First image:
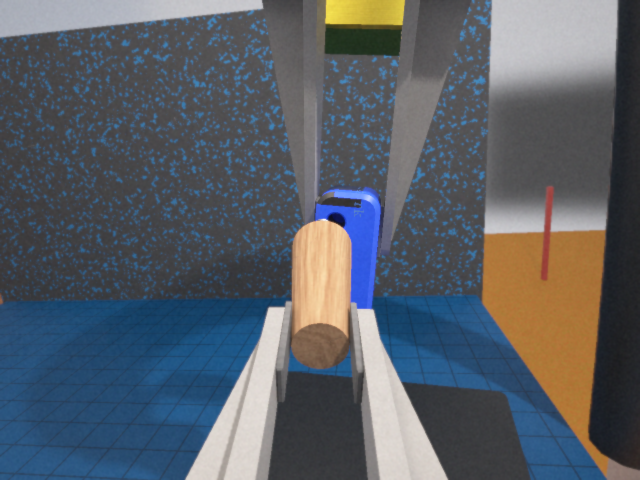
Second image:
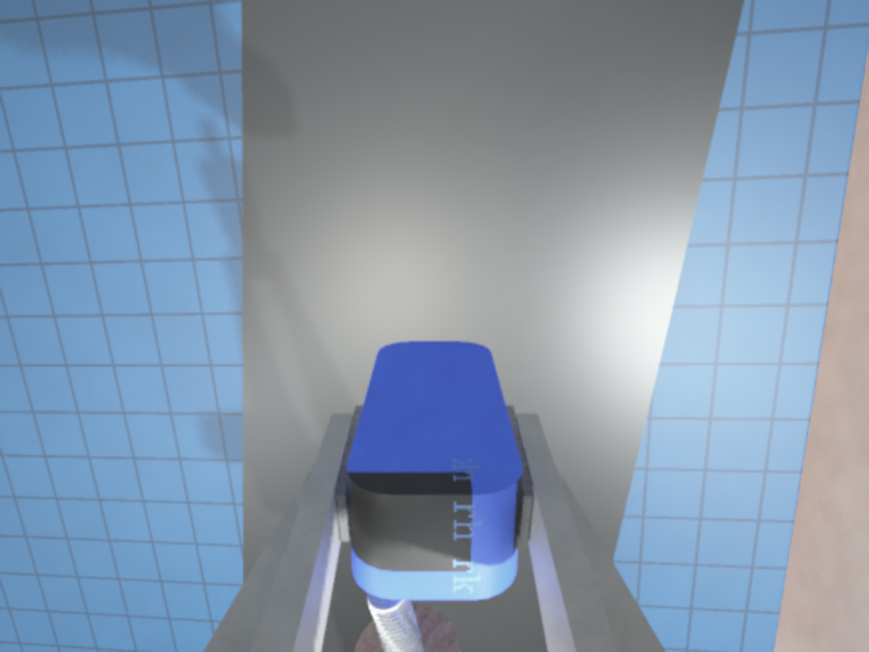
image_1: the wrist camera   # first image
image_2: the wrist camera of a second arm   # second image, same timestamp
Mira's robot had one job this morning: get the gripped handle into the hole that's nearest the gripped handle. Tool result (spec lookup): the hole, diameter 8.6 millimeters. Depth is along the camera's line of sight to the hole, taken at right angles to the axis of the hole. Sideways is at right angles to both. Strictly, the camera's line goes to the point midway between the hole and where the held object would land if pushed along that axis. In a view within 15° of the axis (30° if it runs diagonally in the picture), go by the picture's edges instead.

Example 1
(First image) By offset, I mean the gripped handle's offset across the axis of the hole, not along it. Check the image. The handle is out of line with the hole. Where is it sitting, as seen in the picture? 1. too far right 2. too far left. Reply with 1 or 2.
2
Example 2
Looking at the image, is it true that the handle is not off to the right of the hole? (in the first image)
Yes
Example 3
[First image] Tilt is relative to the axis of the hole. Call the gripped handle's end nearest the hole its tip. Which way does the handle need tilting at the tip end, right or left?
Right
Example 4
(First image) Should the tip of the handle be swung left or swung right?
It should be swung right.
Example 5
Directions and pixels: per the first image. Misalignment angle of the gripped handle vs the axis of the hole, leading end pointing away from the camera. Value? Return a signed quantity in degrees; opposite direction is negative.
-4
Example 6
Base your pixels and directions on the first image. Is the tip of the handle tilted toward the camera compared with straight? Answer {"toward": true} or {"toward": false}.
{"toward": true}
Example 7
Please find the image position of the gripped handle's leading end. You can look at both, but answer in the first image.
(322, 227)
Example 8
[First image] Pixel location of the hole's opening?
(335, 223)
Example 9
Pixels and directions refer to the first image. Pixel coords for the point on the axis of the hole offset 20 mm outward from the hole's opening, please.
(328, 234)
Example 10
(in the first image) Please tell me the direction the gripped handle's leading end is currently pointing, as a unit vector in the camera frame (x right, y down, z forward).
[0.01, -0.43, 0.90]
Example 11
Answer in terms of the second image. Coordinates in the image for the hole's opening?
(408, 550)
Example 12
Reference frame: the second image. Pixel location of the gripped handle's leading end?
(386, 592)
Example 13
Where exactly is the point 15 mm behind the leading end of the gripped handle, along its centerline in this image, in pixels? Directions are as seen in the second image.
(401, 640)
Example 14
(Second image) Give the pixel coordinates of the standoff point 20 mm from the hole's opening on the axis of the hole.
(409, 633)
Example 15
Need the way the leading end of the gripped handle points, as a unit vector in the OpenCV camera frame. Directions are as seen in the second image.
[-0.16, -0.87, -0.46]
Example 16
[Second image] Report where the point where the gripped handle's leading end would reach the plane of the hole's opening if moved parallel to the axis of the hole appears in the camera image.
(385, 550)
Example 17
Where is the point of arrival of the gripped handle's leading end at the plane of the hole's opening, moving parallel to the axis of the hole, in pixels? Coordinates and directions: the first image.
(326, 221)
